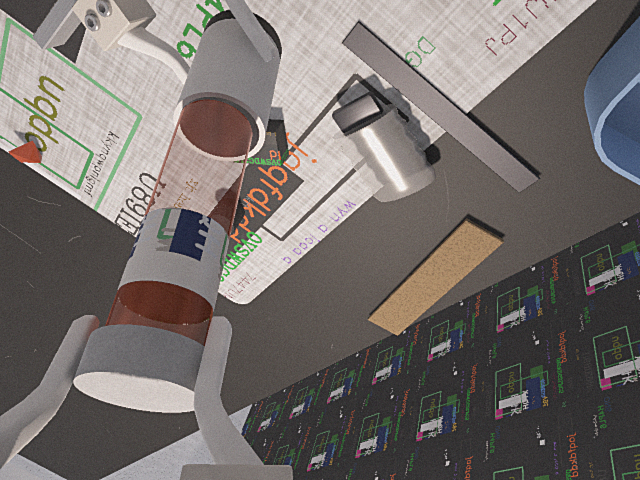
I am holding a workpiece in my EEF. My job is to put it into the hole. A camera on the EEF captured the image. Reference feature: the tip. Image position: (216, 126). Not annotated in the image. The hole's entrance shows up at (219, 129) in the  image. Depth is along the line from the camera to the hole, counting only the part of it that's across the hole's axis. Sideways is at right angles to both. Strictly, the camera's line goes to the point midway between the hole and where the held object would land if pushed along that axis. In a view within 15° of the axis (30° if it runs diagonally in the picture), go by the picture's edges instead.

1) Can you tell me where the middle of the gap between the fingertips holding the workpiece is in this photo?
(155, 320)

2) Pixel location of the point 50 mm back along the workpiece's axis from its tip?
(175, 270)

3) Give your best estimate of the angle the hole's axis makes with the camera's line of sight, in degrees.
45.4°

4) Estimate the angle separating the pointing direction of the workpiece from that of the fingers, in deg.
16.6°

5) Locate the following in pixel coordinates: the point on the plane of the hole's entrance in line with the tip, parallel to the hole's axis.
(218, 121)

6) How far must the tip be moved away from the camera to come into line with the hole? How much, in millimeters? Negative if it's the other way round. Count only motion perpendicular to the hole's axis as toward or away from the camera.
2.8

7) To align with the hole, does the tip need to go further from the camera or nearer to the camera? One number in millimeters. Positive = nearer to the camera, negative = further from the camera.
-2.8
